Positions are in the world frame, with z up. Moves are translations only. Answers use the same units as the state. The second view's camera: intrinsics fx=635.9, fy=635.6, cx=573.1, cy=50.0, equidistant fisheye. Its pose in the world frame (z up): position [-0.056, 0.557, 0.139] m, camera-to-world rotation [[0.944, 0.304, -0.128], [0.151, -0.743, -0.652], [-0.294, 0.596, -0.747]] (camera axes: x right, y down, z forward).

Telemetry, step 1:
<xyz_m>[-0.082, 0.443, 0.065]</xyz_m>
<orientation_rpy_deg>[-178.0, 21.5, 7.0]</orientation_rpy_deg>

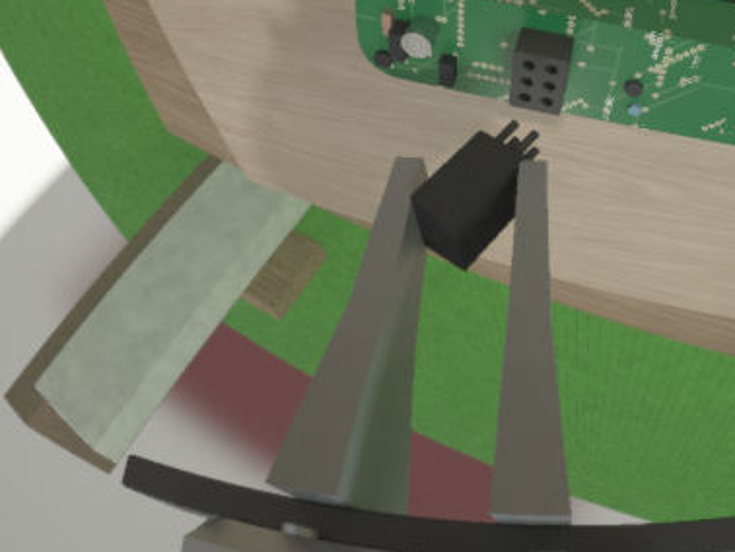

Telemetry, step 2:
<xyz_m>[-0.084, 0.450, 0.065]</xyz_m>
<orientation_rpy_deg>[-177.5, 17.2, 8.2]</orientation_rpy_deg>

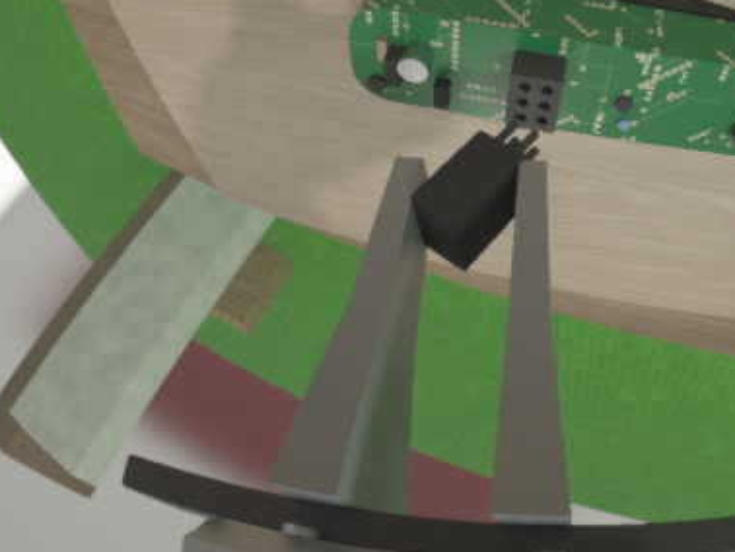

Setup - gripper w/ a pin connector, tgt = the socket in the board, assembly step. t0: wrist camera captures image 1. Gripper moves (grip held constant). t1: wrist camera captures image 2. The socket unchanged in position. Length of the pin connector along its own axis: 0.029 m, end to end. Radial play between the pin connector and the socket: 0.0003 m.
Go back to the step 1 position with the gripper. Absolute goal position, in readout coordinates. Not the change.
[-0.082, 0.443, 0.065]
